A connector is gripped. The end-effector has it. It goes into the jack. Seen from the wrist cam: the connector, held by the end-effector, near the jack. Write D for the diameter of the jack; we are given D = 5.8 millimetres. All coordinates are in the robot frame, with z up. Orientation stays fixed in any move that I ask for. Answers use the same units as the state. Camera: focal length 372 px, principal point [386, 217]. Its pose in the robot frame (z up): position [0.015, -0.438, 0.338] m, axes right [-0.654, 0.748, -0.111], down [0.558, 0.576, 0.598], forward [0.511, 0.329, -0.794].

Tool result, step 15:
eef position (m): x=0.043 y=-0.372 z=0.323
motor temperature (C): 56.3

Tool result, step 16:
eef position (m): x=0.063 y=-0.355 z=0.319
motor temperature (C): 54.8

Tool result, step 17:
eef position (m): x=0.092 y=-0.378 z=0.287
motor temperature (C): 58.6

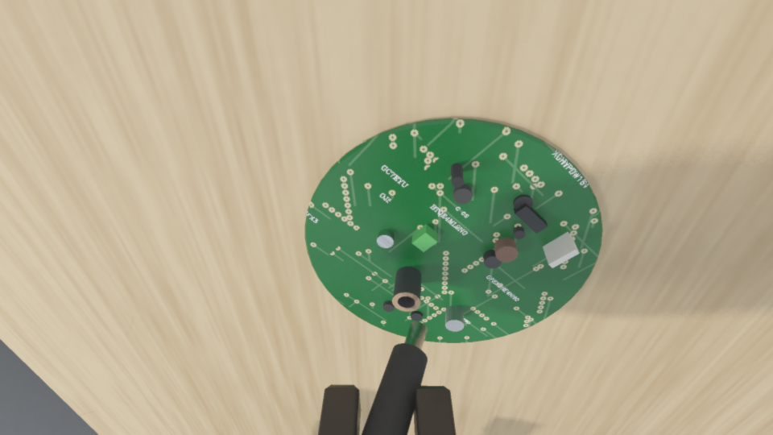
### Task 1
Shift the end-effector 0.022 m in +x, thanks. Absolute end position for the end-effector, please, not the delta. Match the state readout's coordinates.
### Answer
x=0.114 y=-0.378 z=0.287

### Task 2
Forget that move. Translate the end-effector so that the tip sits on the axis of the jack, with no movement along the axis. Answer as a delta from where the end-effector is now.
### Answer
x=0.001 y=-0.006 z=0.000
